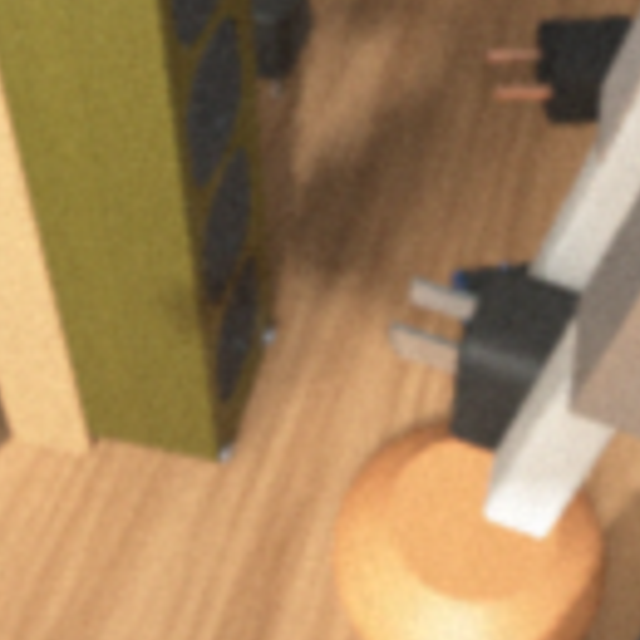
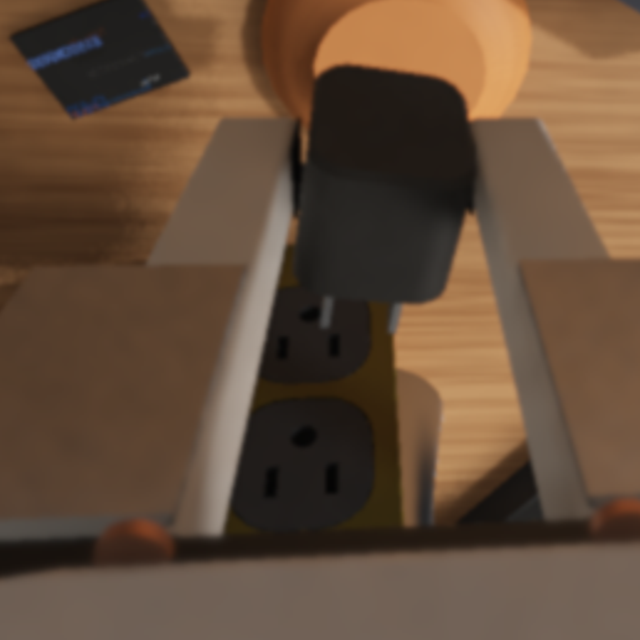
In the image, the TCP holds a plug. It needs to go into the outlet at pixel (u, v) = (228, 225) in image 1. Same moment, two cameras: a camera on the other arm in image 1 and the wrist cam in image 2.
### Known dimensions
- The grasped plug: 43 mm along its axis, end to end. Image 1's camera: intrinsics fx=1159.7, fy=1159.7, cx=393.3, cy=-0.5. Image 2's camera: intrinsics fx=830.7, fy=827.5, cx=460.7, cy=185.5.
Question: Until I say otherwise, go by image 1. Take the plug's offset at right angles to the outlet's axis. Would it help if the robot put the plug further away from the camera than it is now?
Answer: Yes
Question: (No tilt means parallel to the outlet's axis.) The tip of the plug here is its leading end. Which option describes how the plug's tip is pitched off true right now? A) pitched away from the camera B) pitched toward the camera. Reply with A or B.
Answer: A
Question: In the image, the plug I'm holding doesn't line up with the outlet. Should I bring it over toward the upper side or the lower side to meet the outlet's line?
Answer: upper
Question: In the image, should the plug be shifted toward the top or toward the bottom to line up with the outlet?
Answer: Toward the top
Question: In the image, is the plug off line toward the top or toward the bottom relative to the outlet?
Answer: Toward the bottom
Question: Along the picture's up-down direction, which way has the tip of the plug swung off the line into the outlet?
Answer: Upward
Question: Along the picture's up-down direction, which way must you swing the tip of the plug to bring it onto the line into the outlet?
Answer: Downward
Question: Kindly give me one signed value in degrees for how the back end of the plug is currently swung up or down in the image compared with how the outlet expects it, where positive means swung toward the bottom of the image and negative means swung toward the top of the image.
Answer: +7°
